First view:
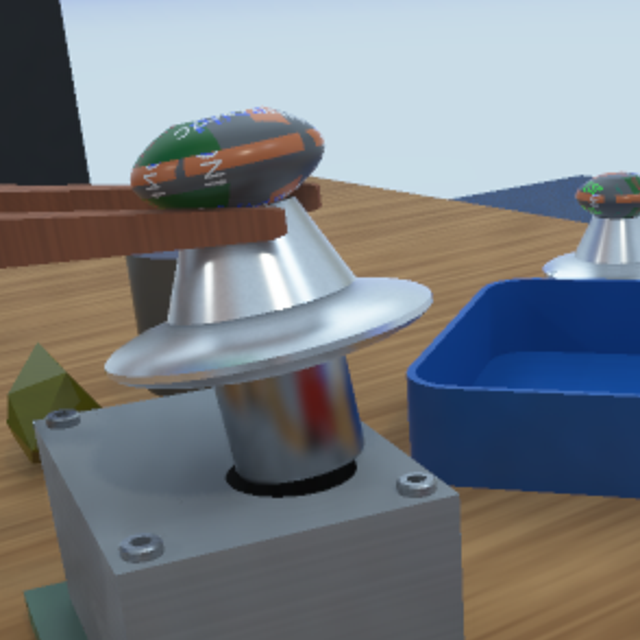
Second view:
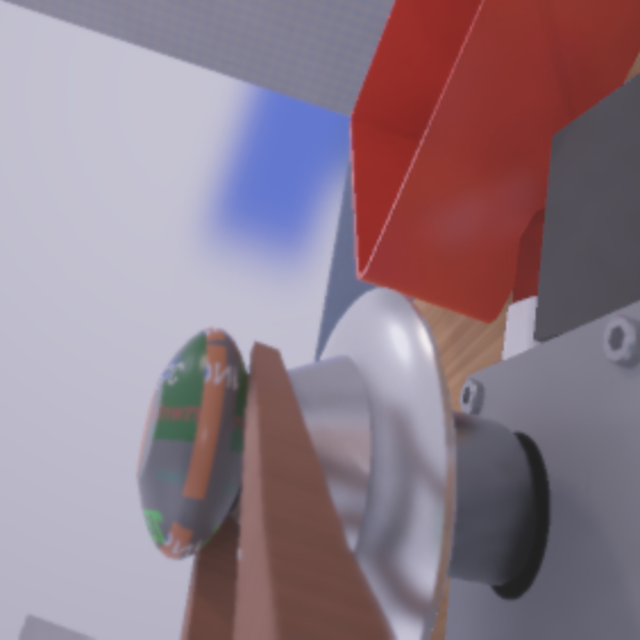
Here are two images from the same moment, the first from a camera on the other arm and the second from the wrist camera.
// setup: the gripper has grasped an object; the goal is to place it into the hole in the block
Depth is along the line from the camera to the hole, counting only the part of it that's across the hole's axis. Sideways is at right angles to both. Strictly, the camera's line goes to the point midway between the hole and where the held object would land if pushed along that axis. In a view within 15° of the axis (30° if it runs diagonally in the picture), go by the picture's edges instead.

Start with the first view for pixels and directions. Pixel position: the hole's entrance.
[291, 471]
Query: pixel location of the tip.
[302, 460]
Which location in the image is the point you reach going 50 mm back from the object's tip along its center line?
[231, 174]
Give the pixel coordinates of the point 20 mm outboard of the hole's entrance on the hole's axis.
[280, 364]
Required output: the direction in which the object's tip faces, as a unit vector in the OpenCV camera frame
[0.20, 0.90, 0.39]
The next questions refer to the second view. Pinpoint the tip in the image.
[494, 498]
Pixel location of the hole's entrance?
[510, 510]
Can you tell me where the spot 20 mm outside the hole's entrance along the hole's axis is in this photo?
[393, 469]
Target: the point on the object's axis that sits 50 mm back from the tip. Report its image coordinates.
[206, 436]
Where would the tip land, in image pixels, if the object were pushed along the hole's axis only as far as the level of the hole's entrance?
[505, 502]
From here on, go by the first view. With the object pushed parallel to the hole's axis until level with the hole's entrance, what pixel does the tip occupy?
[303, 471]
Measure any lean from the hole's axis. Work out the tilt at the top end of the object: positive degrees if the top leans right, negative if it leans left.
-8°
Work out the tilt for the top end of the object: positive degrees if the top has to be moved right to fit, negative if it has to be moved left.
+8°
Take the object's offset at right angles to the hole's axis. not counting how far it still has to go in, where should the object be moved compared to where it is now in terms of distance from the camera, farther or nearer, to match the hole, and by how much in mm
farther, 0.6 mm
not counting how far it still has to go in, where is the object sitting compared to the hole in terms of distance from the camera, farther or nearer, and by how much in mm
nearer, 0.6 mm
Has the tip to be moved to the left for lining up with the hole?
Yes
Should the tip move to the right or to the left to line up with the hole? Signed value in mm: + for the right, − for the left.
-2.1
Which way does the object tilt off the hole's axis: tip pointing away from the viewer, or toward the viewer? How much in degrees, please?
Toward, 5°
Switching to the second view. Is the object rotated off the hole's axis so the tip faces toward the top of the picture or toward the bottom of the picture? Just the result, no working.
Up
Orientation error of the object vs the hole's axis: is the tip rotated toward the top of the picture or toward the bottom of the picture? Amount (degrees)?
Up, 6°
